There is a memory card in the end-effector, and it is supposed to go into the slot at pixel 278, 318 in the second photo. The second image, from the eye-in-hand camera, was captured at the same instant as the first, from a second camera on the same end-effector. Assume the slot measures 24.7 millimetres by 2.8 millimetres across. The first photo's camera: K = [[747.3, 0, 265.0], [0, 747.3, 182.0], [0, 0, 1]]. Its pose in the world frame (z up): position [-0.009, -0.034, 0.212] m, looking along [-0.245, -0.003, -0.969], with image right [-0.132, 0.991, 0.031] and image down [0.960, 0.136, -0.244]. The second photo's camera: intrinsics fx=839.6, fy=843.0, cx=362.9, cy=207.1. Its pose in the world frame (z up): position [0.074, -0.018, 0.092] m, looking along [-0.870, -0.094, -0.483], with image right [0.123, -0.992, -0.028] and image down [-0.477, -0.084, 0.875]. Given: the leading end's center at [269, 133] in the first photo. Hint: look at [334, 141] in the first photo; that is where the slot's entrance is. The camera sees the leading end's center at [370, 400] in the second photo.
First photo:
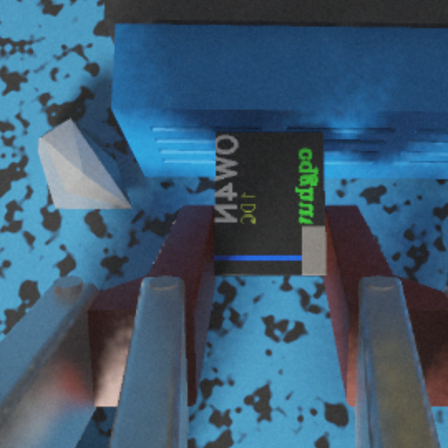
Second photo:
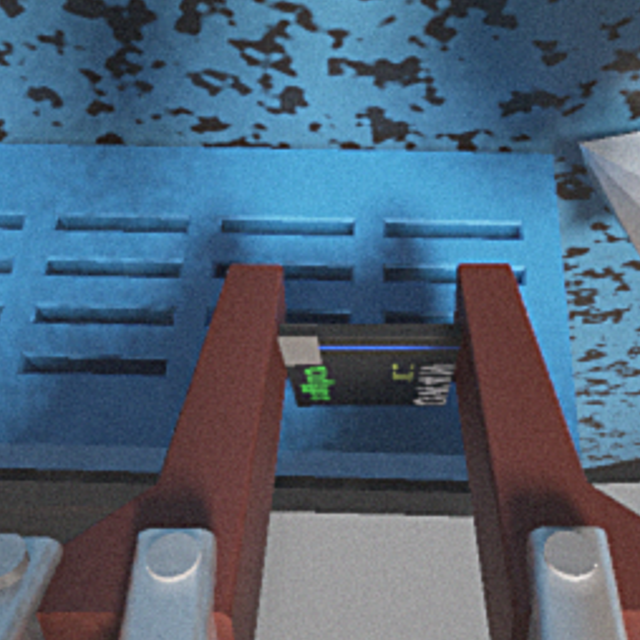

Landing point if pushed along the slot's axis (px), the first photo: [269, 121]
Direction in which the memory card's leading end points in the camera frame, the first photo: [0.00, -0.97, 0.24]
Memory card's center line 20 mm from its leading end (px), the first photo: [269, 220]
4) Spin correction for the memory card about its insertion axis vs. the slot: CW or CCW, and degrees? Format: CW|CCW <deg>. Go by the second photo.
CW 2
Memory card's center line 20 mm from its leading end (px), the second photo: [370, 360]
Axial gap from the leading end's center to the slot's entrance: 2.7 mm
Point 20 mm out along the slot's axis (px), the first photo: [336, 222]
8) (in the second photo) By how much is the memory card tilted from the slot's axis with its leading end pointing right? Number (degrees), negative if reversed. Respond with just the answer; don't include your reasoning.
0
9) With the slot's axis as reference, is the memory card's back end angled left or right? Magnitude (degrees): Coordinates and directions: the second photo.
0°
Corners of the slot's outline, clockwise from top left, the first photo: [284, 139], [385, 140], [383, 144], [284, 143]
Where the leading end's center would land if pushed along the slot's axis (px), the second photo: [370, 404]
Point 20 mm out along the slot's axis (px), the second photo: [266, 270]
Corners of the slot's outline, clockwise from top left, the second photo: [209, 309], [349, 312], [348, 327], [208, 324]
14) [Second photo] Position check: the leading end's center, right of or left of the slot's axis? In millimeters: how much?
Right, 13.2 mm
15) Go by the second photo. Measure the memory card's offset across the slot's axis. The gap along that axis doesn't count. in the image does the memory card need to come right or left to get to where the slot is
left
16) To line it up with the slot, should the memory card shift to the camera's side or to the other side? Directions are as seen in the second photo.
the other side
